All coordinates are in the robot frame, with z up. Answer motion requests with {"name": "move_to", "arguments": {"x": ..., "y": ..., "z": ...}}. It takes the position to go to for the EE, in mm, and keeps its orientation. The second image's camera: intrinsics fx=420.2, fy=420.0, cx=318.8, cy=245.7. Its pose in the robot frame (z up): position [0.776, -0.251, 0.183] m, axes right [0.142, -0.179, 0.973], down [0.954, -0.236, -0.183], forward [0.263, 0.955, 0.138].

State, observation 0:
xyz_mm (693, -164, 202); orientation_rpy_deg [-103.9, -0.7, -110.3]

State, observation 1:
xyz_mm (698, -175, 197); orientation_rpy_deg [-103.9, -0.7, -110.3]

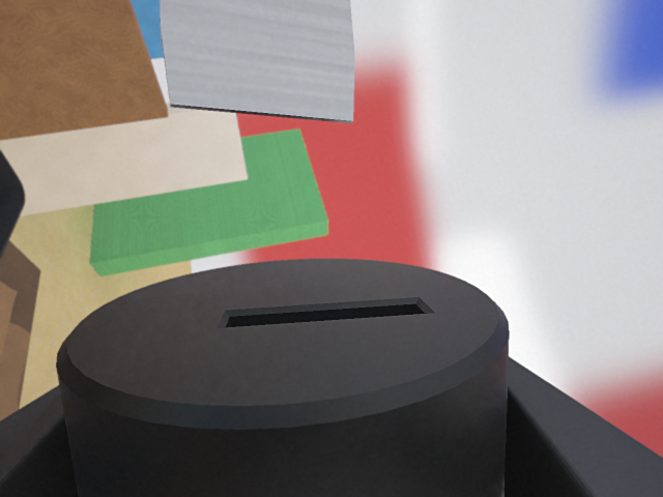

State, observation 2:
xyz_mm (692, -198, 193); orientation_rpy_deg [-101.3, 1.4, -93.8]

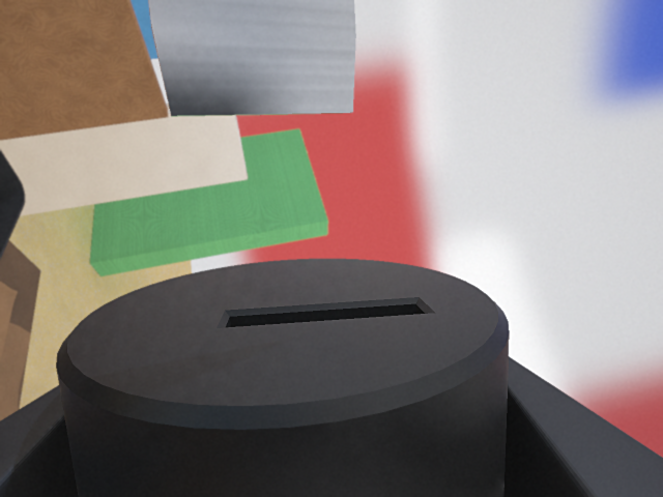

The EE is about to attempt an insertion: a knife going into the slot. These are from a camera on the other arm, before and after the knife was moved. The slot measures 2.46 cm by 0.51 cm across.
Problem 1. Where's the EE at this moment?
(692, -198, 193)
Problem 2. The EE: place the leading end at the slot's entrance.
{"name": "move_to", "arguments": {"x": 716, "y": -196, "z": 196}}
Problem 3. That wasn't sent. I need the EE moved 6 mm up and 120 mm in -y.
{"name": "move_to", "arguments": {"x": 692, "y": -318, "z": 199}}
